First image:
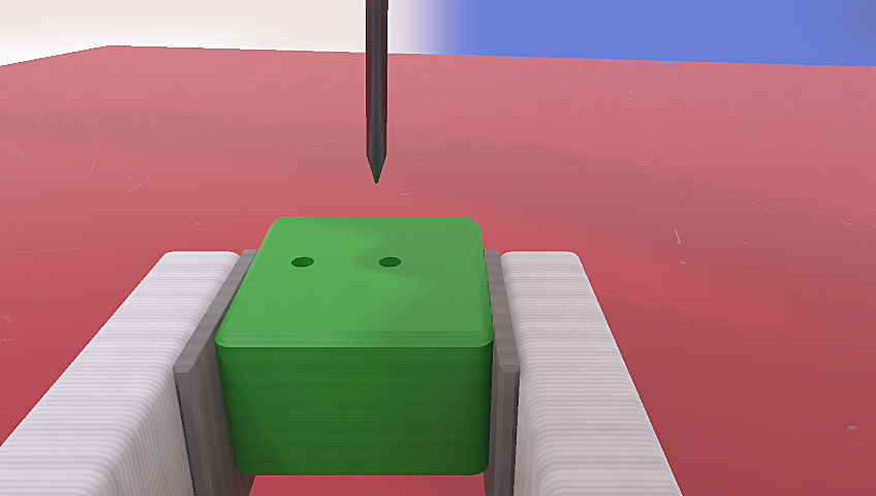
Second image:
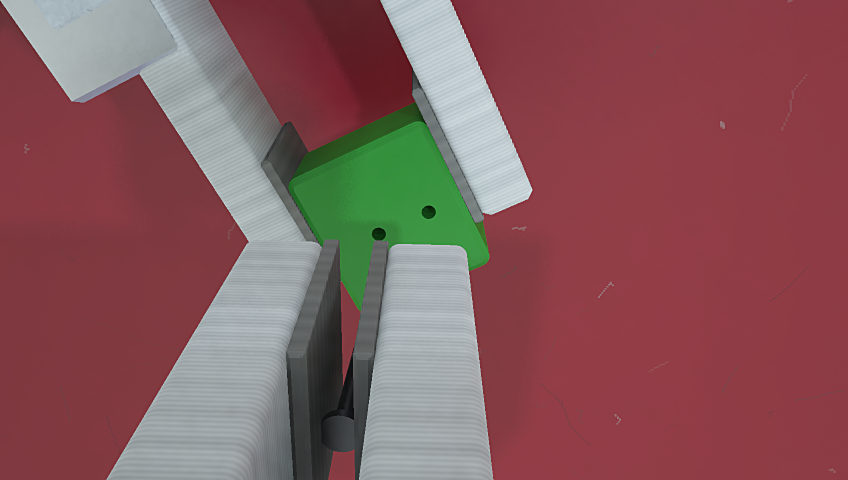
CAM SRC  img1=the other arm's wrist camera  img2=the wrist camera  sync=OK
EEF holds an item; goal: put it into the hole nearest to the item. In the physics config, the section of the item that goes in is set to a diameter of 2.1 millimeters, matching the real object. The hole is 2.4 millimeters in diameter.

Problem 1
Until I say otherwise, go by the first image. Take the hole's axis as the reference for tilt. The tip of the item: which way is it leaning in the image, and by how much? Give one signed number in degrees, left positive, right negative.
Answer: 2.3°
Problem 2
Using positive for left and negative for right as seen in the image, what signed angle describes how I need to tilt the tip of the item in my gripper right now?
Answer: -2.3°
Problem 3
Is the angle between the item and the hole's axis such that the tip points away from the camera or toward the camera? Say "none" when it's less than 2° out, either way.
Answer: none
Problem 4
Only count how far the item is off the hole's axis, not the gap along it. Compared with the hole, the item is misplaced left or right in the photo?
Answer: Left
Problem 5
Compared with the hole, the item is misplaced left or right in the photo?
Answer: Left
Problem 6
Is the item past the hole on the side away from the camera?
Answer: Yes
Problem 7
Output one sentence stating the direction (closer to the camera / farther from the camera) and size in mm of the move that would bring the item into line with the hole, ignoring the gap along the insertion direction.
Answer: Move it 1.1 mm closer to the camera.
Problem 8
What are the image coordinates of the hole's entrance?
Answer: [390, 262]
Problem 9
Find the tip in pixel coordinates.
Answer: [376, 182]
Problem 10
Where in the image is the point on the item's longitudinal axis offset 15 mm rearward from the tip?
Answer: [376, 32]
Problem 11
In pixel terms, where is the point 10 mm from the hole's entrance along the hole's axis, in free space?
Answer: [387, 172]
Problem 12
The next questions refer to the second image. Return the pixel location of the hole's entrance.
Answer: [378, 234]
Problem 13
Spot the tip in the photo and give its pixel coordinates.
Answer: [384, 257]
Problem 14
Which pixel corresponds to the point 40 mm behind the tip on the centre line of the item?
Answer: [344, 417]
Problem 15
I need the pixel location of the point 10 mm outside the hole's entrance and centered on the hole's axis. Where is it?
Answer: [374, 259]
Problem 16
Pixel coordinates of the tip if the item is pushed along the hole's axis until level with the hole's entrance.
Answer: [387, 236]
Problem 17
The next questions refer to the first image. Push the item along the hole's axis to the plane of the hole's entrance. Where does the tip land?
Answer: [379, 257]
